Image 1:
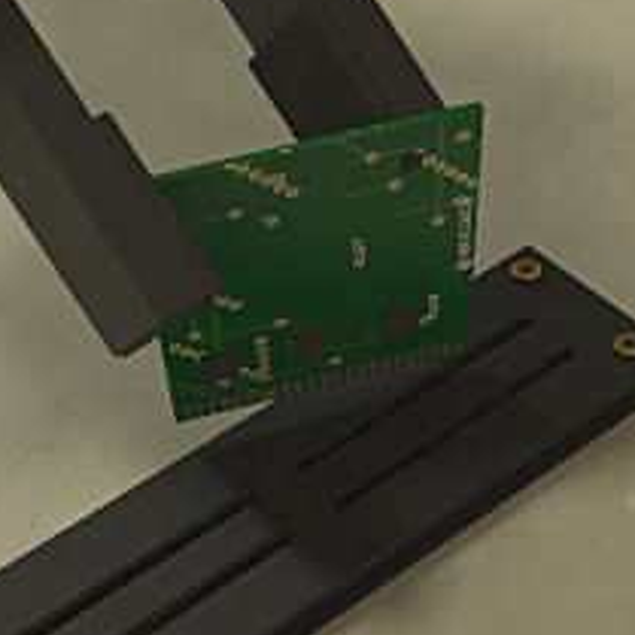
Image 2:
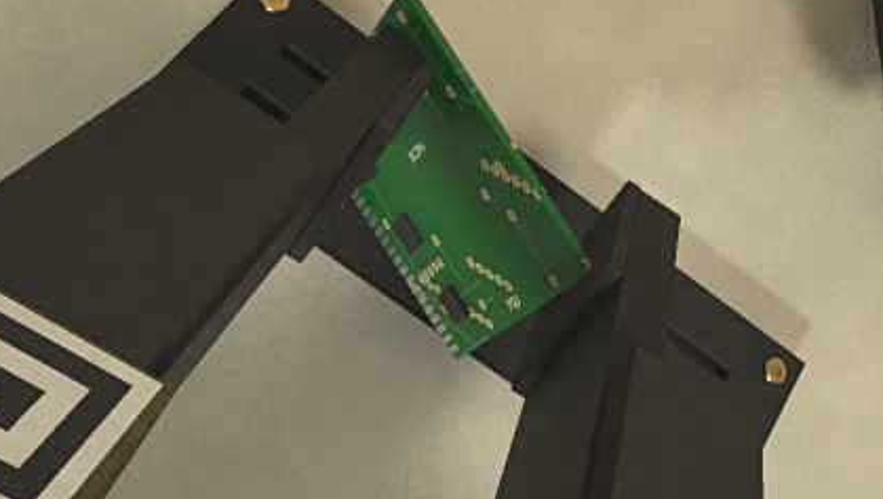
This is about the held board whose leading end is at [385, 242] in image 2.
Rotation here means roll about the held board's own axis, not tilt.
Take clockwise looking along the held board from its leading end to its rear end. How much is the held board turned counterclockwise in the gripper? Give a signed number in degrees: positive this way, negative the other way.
25.7
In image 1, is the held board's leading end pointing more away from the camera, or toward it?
Away
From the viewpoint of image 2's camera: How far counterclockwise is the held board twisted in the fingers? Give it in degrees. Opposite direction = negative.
-25.7
